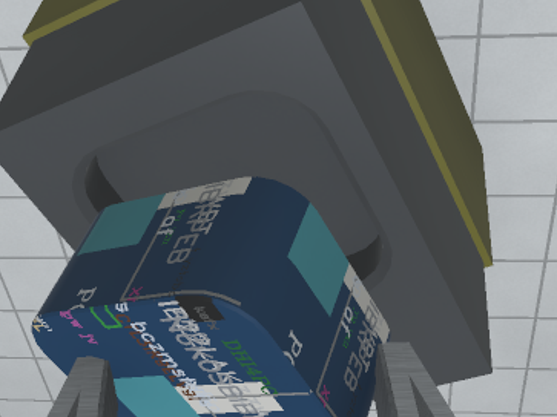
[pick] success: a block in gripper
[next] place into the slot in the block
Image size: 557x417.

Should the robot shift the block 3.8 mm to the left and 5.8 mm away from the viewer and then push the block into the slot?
No. Swing the block's rear end 11° to the right and 8° toward the viewer, pivoting on its leading end. Then make that move, and push it straight in.
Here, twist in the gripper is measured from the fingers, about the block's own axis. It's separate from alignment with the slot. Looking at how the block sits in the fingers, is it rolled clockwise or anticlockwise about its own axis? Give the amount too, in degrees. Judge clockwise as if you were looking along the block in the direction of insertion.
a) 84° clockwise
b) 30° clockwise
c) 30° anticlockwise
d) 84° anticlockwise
c
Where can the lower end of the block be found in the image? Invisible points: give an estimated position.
(242, 282)
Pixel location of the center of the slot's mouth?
(234, 226)
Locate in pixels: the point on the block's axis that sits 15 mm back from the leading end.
(215, 345)
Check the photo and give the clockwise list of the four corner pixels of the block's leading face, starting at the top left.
(79, 212), (289, 168), (404, 352), (208, 365)
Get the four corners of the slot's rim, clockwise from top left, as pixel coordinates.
(58, 172), (290, 81), (399, 277), (191, 336)
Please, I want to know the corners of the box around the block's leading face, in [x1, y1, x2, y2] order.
[79, 168, 404, 365]
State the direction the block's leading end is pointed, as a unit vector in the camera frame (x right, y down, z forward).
[0.31, -0.75, 0.58]
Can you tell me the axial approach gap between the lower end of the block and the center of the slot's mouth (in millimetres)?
21.2
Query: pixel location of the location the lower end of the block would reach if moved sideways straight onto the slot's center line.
(219, 299)
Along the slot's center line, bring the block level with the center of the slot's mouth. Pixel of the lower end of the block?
(256, 209)
